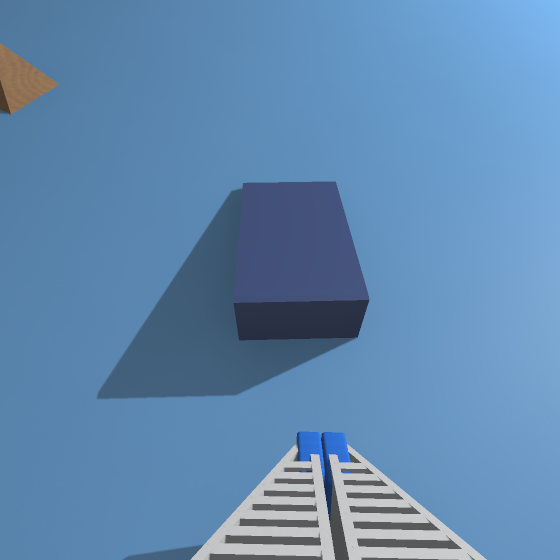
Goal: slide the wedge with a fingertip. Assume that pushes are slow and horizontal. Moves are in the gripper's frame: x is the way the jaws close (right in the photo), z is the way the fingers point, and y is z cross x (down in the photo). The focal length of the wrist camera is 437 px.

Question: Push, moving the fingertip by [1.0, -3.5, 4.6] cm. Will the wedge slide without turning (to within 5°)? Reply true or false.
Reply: false

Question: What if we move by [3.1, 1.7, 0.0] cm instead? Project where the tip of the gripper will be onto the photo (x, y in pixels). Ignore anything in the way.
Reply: [434, 517]

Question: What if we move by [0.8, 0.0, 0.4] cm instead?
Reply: [347, 449]

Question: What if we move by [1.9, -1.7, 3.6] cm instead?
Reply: [372, 340]
